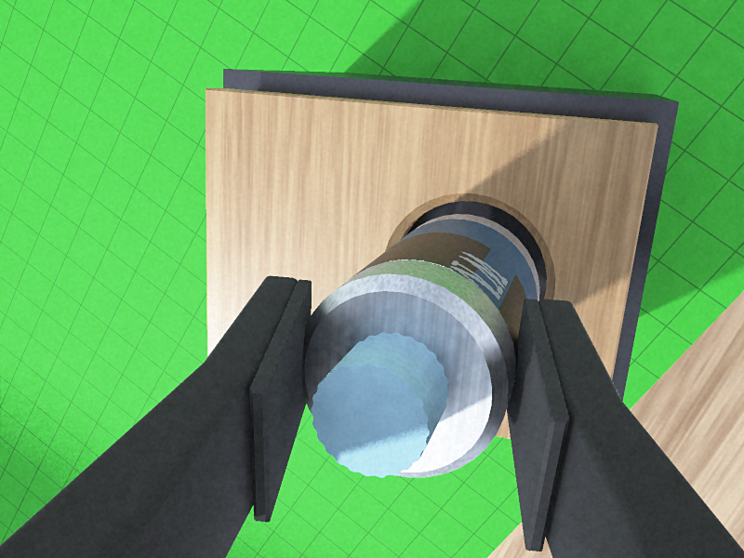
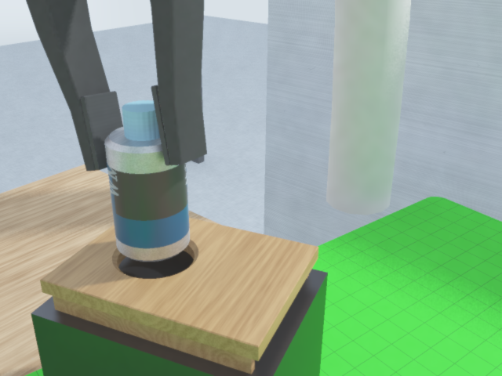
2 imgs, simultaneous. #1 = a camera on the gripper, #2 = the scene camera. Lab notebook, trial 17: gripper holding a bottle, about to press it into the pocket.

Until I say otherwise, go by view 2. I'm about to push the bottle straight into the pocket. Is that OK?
Yes. It's lined up and straight, so slide it straight in.
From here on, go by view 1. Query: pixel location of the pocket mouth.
x=465, y=280
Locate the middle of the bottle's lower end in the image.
x=463, y=286
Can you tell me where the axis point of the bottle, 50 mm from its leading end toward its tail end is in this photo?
x=400, y=376
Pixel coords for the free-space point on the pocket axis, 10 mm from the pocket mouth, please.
x=456, y=292
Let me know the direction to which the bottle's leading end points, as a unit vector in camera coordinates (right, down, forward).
[0.31, -0.26, 0.91]
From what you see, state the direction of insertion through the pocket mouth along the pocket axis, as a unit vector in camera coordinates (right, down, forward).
[0.32, -0.26, 0.91]
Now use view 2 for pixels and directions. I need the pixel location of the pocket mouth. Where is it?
x=155, y=253
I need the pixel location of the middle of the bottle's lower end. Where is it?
x=153, y=244
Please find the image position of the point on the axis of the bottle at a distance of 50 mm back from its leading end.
x=145, y=141
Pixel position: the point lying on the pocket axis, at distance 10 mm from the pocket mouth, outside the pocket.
x=154, y=235
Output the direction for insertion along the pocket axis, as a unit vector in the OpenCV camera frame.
[0.00, 0.91, 0.42]
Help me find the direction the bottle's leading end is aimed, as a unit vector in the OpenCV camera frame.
[0.00, 0.91, 0.42]
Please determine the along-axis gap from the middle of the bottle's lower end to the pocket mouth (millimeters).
5 mm
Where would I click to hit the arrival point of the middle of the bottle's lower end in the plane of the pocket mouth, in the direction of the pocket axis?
x=154, y=253
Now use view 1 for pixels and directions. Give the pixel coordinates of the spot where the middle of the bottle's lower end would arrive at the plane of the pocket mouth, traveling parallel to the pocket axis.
x=467, y=280
